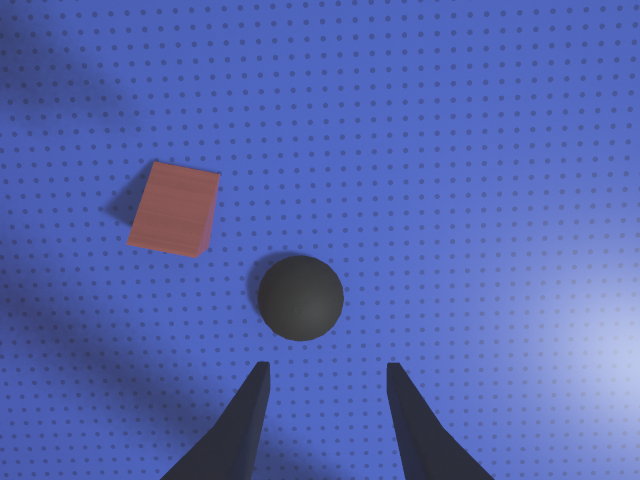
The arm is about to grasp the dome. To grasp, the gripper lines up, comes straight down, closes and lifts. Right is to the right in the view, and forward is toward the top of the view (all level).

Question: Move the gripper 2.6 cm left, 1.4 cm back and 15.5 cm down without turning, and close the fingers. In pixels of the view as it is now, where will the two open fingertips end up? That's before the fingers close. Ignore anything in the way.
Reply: (256, 287) and (315, 287)

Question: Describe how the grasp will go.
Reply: A finger hits the dome on the way in.

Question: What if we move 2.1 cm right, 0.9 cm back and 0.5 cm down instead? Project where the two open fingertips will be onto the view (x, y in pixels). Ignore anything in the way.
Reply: (336, 394) and (448, 395)
